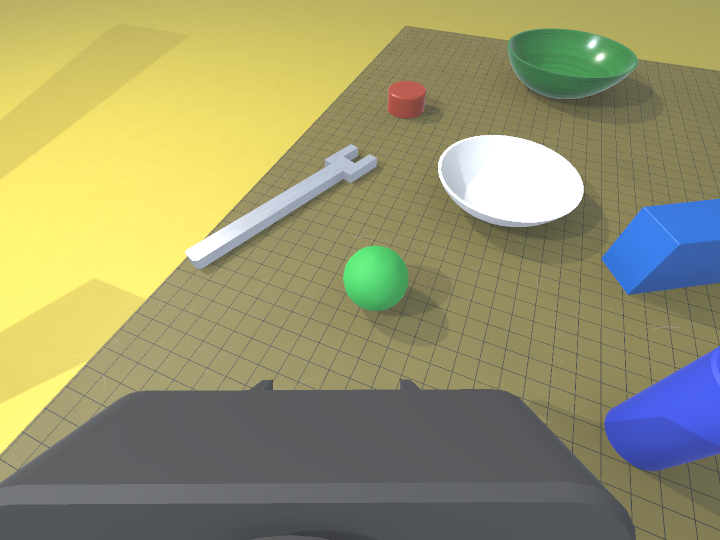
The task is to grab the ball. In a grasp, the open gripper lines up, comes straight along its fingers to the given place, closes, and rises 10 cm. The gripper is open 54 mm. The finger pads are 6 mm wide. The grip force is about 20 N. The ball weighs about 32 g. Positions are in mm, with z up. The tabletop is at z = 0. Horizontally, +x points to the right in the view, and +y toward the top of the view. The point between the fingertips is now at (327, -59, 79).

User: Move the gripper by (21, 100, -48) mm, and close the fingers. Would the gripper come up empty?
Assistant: No.
